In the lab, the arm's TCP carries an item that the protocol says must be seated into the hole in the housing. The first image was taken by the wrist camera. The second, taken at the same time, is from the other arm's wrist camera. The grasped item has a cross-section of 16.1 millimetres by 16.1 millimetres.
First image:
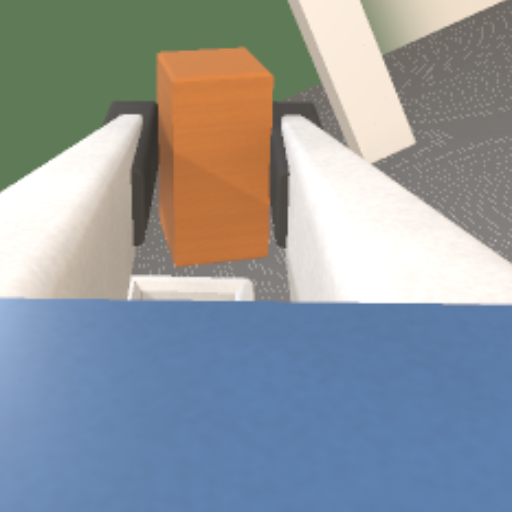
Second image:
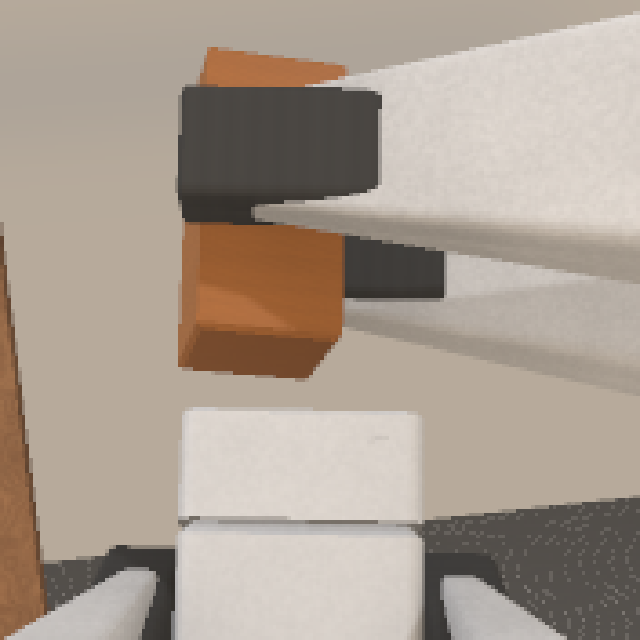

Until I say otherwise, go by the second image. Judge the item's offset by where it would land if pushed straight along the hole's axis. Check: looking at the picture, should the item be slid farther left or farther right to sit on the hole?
Farther right

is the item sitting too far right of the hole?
no

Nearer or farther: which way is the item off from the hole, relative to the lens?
Farther

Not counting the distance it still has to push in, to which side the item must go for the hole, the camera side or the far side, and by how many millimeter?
To the camera side, 4.4 mm.
